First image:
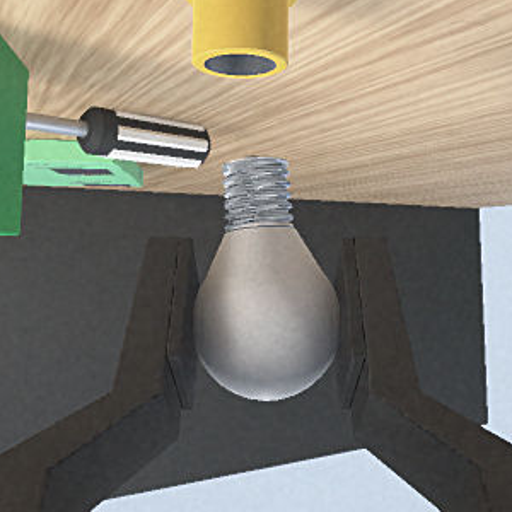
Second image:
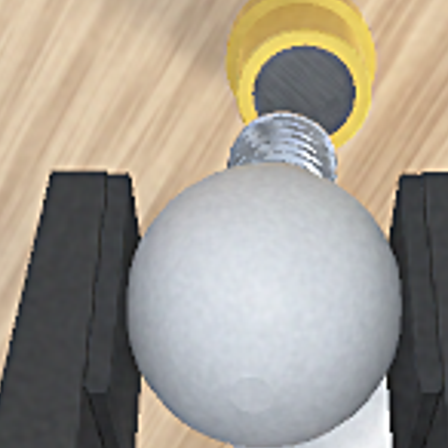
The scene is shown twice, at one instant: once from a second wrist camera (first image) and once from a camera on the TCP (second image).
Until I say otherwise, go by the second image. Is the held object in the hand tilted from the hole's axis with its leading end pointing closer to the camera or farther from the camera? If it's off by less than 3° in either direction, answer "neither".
Closer
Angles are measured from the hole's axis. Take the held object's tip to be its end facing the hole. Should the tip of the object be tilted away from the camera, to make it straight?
Yes
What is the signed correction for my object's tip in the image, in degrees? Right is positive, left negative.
-5°
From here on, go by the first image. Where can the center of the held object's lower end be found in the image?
(255, 163)
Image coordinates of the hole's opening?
(240, 65)
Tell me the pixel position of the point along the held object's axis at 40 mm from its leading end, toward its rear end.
(270, 370)
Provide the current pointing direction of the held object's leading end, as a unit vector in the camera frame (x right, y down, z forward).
[-0.08, -0.97, 0.23]
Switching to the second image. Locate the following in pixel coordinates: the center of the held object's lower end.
(283, 157)
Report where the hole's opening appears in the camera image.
(304, 94)
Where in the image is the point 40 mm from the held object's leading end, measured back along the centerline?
(256, 359)
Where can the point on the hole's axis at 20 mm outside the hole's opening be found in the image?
(309, 145)
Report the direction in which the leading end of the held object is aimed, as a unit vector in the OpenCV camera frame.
[0.07, -0.39, 0.92]
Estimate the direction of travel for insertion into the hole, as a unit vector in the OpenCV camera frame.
[-0.01, -0.29, 0.96]
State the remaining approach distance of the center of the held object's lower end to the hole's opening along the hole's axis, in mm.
20.8 mm
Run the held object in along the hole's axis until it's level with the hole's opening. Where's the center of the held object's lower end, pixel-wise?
(281, 103)
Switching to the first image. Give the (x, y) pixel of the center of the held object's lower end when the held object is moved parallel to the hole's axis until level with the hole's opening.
(255, 63)
